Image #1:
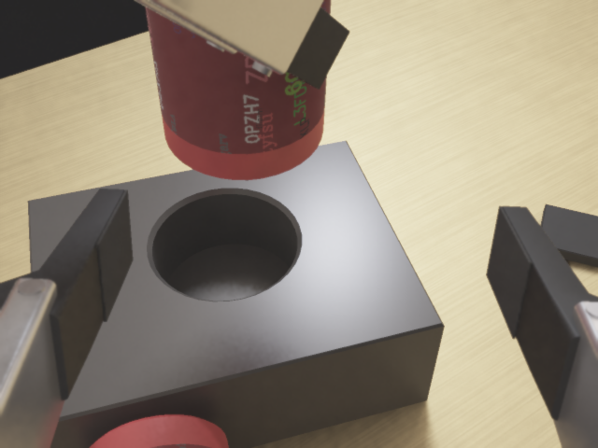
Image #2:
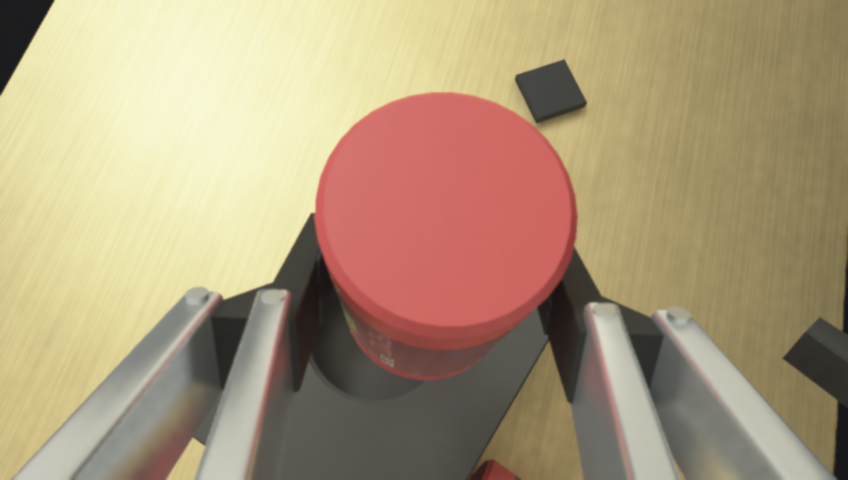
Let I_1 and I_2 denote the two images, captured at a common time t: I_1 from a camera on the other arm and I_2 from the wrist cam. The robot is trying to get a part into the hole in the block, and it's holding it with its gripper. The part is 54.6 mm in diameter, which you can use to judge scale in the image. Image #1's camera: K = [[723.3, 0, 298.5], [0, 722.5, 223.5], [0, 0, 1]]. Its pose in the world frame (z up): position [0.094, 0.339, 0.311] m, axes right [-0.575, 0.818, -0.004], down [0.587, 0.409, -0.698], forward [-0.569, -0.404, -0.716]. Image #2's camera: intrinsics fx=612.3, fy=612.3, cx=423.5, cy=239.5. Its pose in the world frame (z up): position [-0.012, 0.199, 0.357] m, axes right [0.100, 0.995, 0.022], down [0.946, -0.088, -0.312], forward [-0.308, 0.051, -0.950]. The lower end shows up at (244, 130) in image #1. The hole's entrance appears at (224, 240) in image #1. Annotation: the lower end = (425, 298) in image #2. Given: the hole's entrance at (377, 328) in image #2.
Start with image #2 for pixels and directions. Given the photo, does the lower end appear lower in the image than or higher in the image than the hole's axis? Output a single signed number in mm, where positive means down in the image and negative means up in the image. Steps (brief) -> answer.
Lower end at (425, 298), hole at (377, 328)
Gap along the axis ≈ 71.7 mm
Pushed straight in, it lands at (421, 333)
Its miss has a component of 5.1 px down in the image
Scale that way ≈ 2.22 px/mm
Offset = 5.1 / 2.22 = 2.3 mm
Final answer: 2.3
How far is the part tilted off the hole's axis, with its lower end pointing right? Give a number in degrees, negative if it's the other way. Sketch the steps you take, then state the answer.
Lower end at (425, 298)
50 mm back along its center line: (435, 255)
If it were straight, that would be at (429, 255)
The difference has a component of 5.8 px right
At about 3.84 px/mm, that's 5.8 / 3.84 = 1.5 mm
Its top leans asin(1.5 / 50) = 2° that way, so its lower end points left
Final answer: -2
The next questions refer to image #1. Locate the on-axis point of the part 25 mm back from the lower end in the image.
(241, 69)
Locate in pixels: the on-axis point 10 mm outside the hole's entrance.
(223, 224)
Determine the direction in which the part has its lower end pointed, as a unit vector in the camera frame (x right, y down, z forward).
[-0.02, 0.69, 0.73]
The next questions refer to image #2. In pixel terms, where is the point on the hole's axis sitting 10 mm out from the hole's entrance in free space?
(376, 324)
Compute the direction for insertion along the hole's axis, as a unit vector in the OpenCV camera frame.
[-0.02, 0.31, 0.95]
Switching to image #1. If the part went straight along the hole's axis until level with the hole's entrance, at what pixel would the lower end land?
(254, 266)
